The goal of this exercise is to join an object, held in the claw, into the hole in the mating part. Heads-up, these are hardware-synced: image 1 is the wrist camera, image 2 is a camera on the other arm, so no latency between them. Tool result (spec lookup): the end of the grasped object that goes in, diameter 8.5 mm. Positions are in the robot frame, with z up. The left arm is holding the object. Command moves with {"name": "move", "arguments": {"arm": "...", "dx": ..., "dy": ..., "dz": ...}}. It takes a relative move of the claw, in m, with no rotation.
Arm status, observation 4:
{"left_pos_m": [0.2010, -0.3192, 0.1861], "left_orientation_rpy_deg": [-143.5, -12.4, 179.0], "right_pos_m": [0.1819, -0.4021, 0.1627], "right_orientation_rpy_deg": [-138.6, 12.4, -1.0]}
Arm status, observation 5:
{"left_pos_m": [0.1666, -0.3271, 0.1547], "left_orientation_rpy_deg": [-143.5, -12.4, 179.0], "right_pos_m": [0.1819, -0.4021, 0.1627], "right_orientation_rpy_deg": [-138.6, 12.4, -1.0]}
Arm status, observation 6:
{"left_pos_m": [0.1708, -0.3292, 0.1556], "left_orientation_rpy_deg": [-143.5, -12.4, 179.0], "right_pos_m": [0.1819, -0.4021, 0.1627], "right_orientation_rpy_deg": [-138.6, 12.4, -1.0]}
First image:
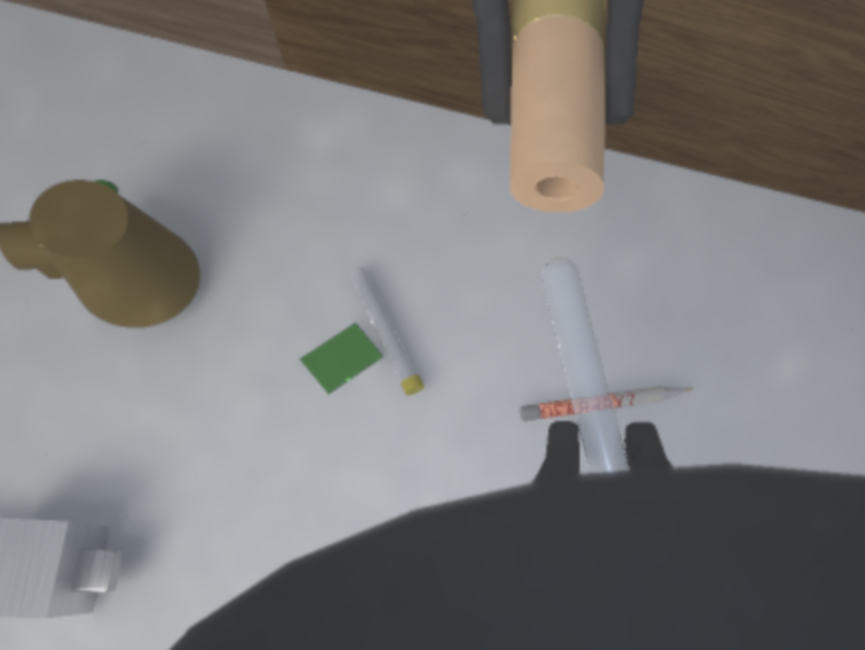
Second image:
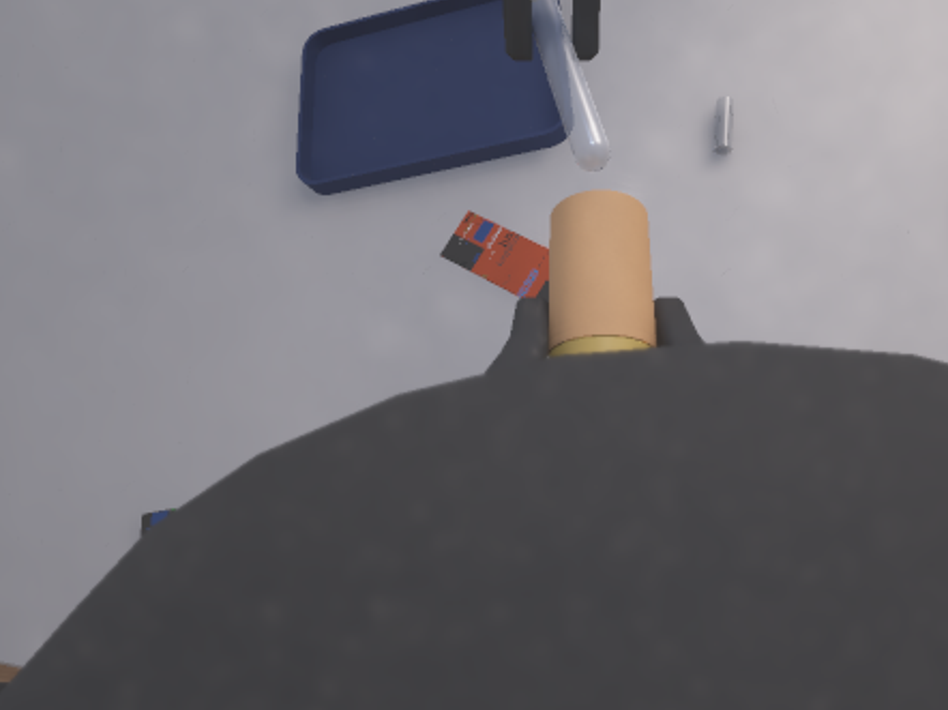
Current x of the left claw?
0.1708
